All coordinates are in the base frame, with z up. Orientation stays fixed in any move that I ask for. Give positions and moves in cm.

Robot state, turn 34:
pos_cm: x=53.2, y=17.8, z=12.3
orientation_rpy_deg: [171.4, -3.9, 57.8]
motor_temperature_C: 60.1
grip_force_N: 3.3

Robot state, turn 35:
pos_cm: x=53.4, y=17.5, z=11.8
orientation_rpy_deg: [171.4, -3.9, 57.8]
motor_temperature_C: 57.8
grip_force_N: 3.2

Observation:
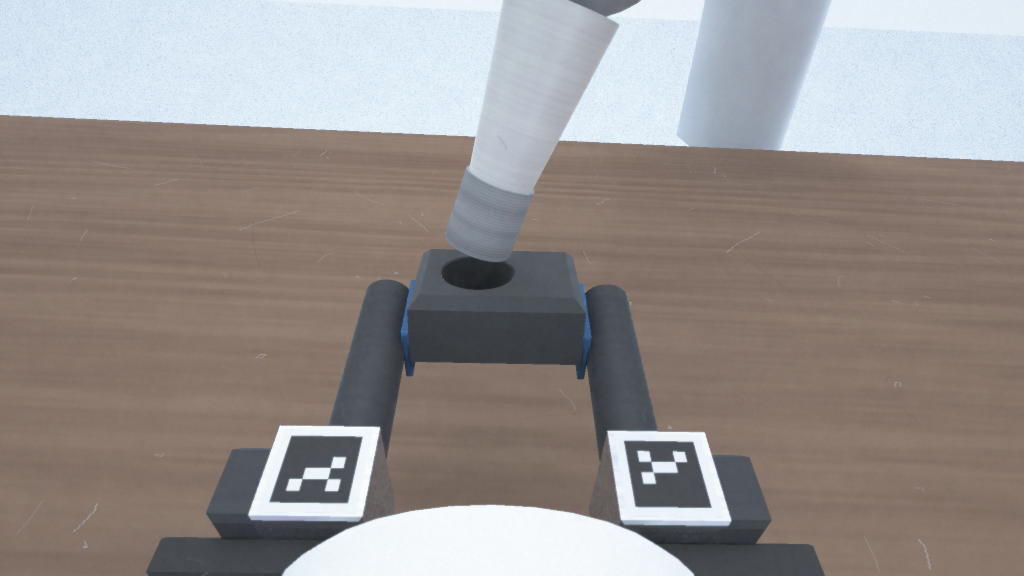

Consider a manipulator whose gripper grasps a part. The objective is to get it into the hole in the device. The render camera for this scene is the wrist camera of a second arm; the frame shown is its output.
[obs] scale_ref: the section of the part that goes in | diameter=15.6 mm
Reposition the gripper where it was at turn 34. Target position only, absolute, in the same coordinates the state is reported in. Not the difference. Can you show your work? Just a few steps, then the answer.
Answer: Now at x=53.4, y=17.5, z=11.8
Move by x=-0.2, y=0.3, z=0.5
x: 53.4 - 0.2 = 53.2
y: 17.5 + 0.3 = 17.8
z: 11.8 + 0.5 = 12.3
Answer: x=53.2, y=17.8, z=12.3

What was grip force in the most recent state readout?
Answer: 3.2 N
